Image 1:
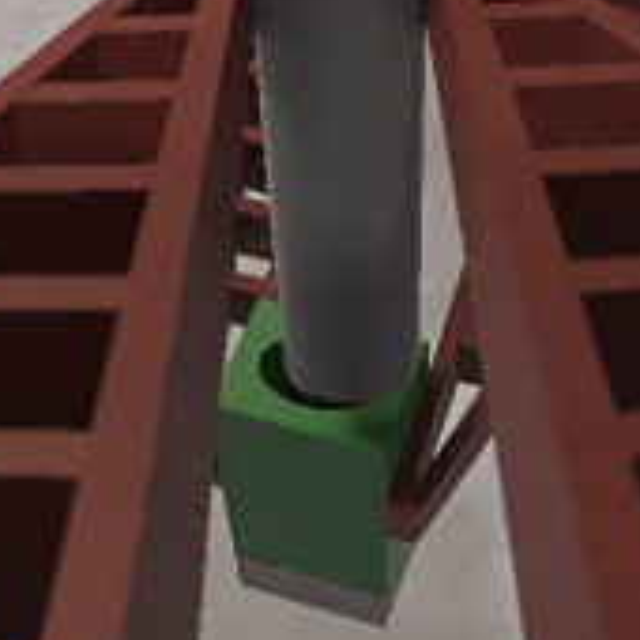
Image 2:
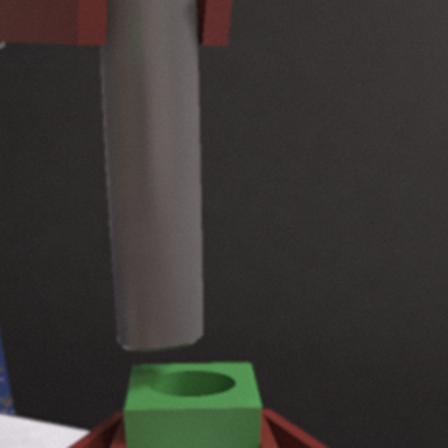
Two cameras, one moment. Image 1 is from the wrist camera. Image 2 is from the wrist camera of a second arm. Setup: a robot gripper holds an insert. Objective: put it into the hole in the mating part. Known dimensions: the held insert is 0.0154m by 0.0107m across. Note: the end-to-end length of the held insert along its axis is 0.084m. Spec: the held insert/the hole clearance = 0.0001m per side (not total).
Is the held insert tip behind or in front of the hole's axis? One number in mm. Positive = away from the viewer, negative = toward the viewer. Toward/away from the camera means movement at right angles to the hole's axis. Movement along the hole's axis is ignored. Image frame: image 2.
3

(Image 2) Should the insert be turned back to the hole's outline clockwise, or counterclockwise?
clockwise

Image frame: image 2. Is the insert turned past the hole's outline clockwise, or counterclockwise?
counterclockwise

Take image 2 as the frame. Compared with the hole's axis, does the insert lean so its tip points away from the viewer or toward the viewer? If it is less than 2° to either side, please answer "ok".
ok

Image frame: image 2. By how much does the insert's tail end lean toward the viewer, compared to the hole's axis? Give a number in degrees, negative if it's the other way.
0

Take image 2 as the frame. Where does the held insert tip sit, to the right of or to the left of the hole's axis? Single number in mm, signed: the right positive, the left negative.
-5

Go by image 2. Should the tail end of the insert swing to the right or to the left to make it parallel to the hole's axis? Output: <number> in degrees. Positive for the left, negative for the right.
0
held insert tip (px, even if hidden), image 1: (351, 368)
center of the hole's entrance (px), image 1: (319, 372)
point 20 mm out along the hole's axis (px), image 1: (313, 268)
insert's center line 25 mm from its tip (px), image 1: (347, 225)
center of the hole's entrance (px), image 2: (192, 383)
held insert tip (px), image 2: (161, 340)
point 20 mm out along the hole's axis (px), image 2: (189, 273)
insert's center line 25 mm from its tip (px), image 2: (155, 200)
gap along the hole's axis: 7 mm
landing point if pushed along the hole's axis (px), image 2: (162, 376)
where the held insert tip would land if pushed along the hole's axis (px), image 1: (353, 402)

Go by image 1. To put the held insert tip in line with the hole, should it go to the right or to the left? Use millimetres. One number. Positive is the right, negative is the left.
-4

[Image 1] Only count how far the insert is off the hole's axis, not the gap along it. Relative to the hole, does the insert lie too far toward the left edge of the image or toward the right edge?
It lies too far toward the right edge.
